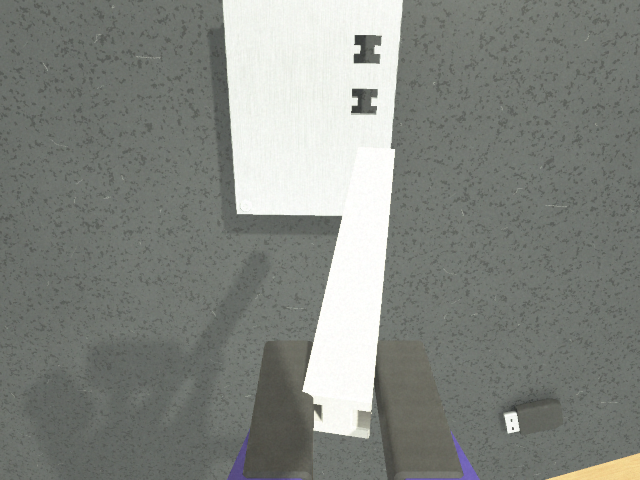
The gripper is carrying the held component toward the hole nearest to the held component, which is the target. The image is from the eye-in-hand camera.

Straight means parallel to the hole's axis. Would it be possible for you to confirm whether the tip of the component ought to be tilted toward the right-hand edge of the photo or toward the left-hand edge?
It ought to be tilted toward the left-hand edge.
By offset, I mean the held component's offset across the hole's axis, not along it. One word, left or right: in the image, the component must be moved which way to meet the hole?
right
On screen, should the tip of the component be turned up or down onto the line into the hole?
down
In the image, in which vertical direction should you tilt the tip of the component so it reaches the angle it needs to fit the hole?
Down
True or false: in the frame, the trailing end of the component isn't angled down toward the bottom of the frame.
False
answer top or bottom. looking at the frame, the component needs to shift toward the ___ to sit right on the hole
top
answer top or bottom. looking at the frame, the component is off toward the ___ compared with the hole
bottom
